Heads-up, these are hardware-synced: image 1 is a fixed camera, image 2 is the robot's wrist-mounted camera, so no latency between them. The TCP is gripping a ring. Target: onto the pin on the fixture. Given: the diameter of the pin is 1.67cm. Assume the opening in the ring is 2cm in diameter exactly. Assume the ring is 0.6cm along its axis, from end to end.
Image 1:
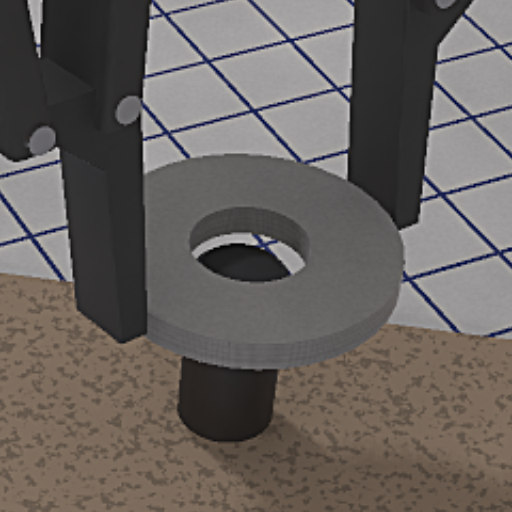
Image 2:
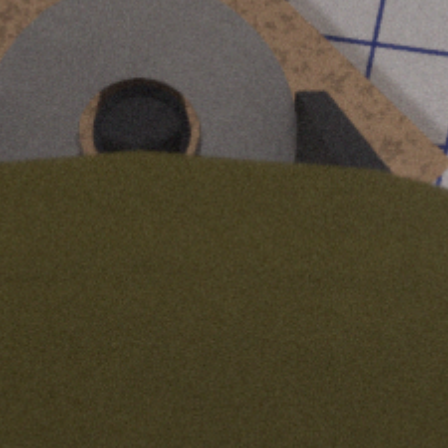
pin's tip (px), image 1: (240,268)
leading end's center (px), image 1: (247,270)
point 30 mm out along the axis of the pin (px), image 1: (257,119)
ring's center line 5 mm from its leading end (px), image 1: (249,247)
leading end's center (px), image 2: (139,129)
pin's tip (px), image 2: (141,136)
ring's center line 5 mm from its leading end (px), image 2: (139,138)
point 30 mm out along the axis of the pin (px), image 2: (142,201)
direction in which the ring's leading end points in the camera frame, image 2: [0.00, -0.21, 0.98]
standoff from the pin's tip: 0.1 mm
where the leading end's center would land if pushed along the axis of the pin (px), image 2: (139,129)
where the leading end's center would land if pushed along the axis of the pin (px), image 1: (246,271)
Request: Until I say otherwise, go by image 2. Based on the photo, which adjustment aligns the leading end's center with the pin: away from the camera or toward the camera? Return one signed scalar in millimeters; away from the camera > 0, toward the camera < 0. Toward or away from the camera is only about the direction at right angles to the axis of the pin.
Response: 1.2
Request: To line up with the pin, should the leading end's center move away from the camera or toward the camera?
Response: away
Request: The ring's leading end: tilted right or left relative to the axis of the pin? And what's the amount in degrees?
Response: 0 degrees
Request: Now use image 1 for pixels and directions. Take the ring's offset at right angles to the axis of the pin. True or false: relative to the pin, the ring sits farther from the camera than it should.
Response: False
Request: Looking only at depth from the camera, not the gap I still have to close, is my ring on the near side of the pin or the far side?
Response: It's on the near side.
